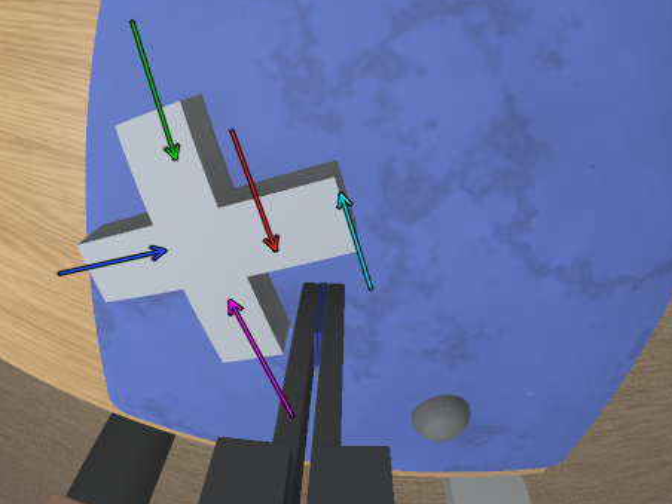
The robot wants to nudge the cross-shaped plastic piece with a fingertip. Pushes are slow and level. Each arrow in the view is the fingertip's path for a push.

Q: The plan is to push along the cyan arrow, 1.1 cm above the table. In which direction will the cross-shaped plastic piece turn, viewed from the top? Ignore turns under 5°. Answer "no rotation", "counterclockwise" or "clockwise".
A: counterclockwise
